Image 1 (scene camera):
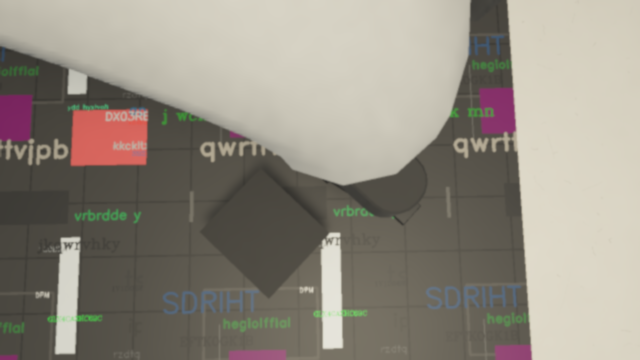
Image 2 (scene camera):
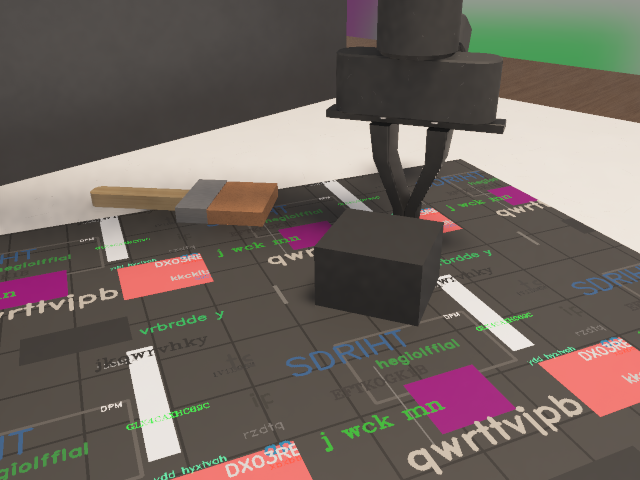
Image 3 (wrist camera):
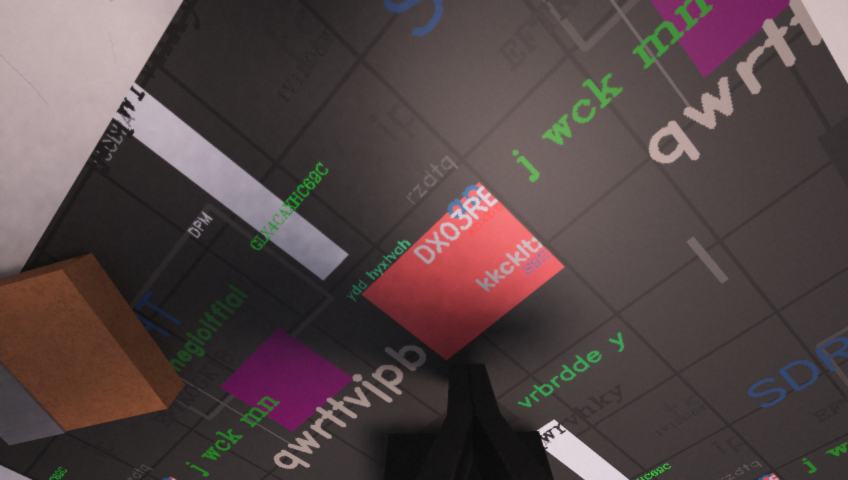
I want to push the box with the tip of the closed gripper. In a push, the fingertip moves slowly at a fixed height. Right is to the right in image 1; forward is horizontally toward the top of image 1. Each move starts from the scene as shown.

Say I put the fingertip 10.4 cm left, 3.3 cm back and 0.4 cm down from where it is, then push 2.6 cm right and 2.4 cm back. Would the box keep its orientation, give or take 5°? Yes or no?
No

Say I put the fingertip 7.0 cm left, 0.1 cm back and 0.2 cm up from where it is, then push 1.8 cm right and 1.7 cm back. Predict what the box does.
It slides, and turns clockwise by about 10° (seen from above).

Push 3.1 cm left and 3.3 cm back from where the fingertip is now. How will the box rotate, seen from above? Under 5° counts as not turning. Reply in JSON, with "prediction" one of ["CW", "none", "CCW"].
{"prediction": "none"}

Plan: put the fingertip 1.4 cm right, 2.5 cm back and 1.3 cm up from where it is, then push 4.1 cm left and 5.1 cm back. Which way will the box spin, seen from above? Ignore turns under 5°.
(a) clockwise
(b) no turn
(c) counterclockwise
a

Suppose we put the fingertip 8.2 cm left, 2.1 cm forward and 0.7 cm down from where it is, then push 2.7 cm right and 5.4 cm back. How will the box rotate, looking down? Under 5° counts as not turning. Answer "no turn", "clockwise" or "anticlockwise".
no turn

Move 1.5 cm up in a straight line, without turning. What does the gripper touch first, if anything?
Nothing

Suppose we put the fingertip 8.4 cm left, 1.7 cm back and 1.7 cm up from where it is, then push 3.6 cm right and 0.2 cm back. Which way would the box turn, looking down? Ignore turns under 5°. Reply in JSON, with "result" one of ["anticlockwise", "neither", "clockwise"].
{"result": "clockwise"}

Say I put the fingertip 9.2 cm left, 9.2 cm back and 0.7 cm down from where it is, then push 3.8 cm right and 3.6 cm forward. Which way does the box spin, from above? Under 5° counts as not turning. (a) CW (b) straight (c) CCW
b

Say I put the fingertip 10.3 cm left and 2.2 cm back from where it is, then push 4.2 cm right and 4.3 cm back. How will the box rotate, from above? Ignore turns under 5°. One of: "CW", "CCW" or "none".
CCW

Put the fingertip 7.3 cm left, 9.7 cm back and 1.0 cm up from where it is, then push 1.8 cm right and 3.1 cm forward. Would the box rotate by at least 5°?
No.

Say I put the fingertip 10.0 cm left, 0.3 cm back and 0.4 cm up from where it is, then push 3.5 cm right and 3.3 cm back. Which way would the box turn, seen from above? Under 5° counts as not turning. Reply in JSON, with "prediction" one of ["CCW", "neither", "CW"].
{"prediction": "neither"}

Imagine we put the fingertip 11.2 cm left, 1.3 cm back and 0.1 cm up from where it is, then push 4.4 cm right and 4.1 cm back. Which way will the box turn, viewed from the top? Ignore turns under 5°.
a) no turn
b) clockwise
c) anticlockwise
c

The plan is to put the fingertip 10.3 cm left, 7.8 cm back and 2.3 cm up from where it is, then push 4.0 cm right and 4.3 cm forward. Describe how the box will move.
It slides, and turns clockwise by about 35° (seen from above).

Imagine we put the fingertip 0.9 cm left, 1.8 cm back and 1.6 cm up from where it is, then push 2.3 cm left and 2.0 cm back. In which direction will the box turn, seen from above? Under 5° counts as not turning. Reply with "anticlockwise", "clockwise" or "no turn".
no turn
